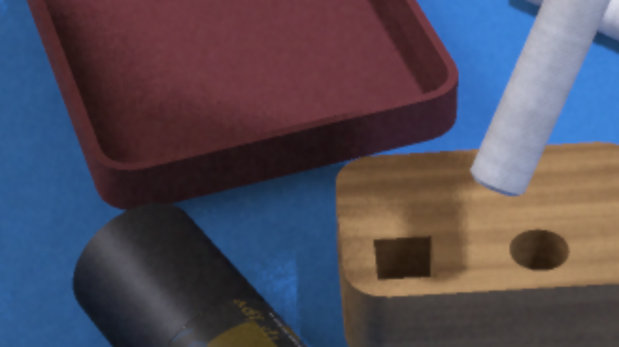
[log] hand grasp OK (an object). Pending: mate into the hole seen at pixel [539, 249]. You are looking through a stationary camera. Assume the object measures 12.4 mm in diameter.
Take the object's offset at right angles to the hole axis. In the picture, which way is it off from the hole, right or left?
left

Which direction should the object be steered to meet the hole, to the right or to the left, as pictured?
It should be steered to the right.

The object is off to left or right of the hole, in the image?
Left

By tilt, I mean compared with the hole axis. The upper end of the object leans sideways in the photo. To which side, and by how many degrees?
Right, 19°

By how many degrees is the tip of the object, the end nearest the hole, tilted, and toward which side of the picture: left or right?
19° to the left

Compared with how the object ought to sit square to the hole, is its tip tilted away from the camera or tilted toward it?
Toward it

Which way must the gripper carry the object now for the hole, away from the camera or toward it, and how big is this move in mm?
Away from the camera, 8.5 mm.

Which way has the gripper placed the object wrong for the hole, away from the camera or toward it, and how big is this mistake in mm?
Toward the camera, 8.5 mm.
